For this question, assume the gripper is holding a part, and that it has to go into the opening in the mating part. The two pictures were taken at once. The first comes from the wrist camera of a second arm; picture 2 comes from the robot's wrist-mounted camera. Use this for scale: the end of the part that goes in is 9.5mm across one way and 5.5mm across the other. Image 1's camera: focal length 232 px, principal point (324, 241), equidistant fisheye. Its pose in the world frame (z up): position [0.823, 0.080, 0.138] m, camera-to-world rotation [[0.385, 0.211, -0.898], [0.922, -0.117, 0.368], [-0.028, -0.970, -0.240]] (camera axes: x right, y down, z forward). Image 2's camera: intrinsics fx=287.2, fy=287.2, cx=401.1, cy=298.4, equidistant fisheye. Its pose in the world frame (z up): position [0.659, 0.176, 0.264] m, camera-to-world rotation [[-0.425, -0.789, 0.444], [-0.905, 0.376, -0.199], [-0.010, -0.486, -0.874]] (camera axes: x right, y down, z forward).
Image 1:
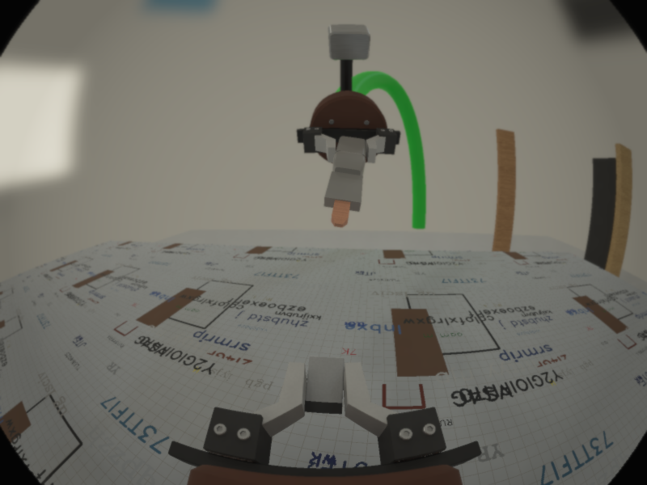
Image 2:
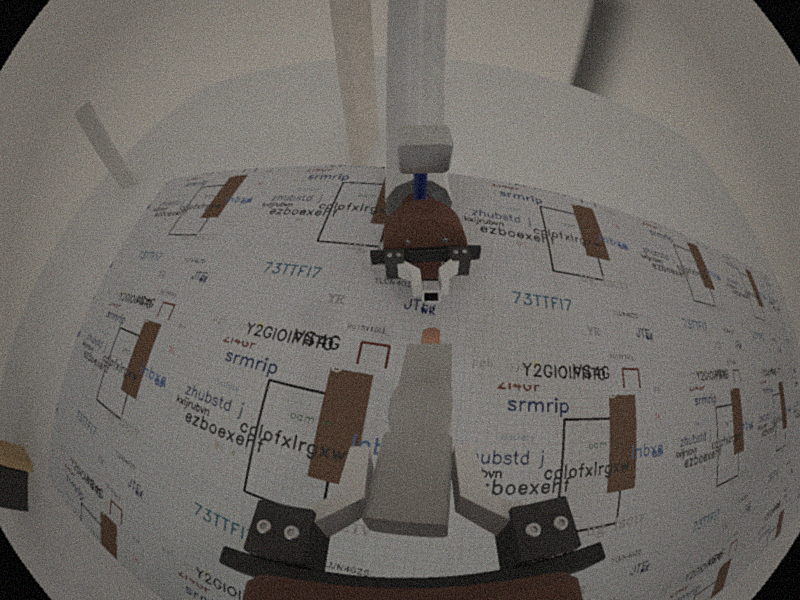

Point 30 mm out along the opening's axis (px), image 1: (330, 300)
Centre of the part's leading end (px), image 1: (338, 225)
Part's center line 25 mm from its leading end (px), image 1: (343, 198)
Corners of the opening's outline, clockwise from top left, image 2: (424, 293), (438, 293), (437, 300), (424, 300)
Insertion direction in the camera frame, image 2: [0.05, -0.45, 0.89]
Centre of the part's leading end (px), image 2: (432, 329)
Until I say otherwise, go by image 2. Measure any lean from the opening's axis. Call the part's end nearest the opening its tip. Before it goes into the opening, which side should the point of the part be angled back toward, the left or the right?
It should be angled back toward the left.
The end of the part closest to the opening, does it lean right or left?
It leans right.
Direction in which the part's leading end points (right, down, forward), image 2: [0.15, -0.45, 0.88]
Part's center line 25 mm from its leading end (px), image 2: (429, 357)
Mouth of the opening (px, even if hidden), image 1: (327, 359)
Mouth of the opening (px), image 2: (431, 296)
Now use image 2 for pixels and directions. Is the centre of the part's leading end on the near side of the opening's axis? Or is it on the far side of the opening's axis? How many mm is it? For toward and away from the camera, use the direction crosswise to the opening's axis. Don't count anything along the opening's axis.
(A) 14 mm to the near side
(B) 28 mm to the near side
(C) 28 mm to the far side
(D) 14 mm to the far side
A
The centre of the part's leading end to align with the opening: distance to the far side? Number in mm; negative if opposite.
14
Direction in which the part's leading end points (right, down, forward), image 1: [-0.16, 0.73, -0.66]
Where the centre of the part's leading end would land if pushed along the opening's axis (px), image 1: (332, 351)
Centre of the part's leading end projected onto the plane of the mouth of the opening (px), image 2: (428, 281)
